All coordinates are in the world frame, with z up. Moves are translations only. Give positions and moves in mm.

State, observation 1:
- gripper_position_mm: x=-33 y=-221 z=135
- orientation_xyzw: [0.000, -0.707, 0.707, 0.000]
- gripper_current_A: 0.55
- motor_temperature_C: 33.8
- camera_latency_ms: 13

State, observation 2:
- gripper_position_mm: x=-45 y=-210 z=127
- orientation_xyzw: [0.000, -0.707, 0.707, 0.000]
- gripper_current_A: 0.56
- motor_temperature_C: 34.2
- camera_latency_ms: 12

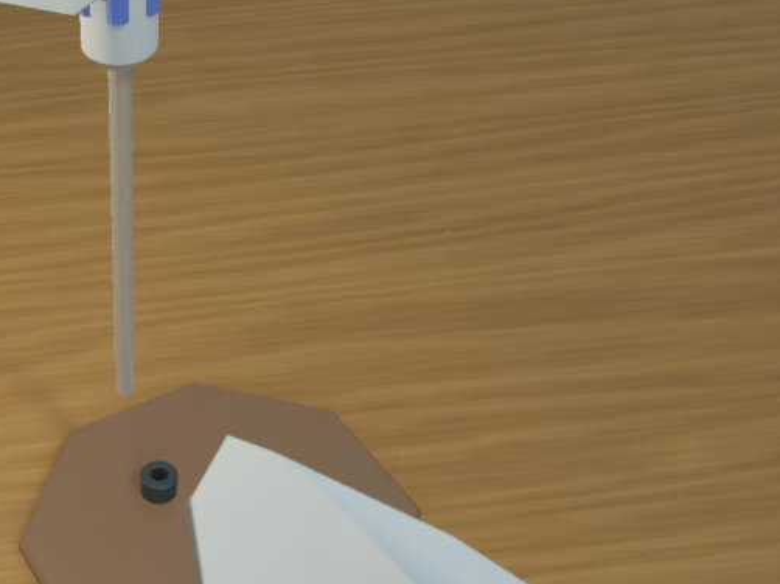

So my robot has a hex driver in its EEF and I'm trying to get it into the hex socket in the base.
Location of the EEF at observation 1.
x=-33 y=-221 z=135

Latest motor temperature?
34.2 C

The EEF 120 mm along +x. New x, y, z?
x=75 y=-210 z=127
